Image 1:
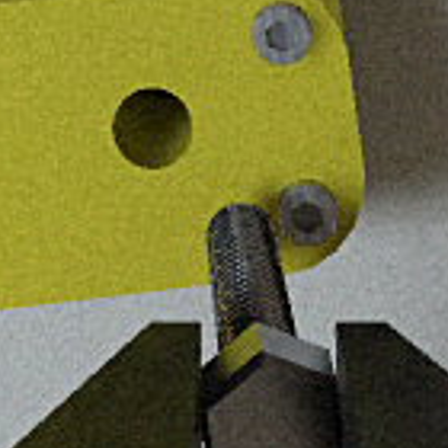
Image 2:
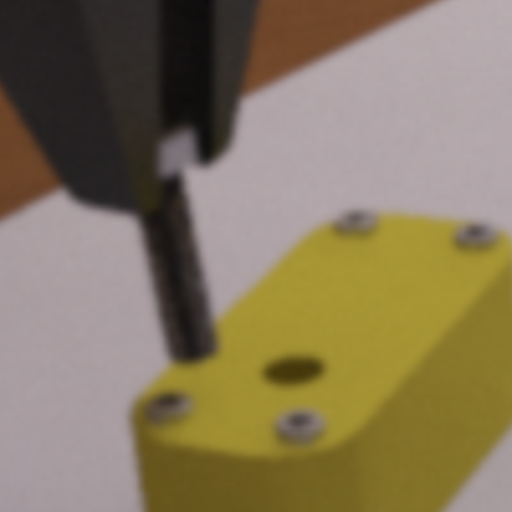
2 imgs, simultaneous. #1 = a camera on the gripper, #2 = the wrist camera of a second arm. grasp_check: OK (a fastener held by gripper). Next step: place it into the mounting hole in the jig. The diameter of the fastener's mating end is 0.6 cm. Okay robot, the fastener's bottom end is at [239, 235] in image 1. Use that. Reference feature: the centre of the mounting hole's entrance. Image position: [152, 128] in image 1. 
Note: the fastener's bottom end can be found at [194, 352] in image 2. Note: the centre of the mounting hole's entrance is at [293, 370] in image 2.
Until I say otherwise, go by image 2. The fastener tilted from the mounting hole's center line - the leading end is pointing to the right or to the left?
right

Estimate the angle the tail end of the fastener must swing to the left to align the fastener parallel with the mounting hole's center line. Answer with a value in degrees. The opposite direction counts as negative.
-4

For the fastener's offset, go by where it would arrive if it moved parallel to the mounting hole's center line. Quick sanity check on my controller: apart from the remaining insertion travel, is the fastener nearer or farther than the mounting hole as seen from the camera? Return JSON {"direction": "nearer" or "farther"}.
{"direction": "nearer"}

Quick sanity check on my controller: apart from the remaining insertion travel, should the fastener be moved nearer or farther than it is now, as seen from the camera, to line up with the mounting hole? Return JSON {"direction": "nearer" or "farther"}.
{"direction": "farther"}

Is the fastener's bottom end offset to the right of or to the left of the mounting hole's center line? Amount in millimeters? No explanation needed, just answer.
10.4 mm left

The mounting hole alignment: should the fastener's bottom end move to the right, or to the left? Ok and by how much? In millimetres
10.4 mm right

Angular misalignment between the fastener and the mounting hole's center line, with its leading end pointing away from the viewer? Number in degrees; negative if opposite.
4

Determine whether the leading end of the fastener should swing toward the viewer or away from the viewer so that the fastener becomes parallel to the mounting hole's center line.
toward
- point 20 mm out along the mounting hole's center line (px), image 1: [130, 232]
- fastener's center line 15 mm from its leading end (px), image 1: [255, 329]
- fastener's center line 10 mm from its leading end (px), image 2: [176, 273]
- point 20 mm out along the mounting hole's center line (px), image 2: [273, 204]
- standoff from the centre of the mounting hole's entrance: 4.6 mm
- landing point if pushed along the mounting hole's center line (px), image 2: [199, 389]
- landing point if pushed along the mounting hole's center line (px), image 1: [240, 211]

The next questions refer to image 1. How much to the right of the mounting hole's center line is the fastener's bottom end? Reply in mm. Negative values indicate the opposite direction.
8.7
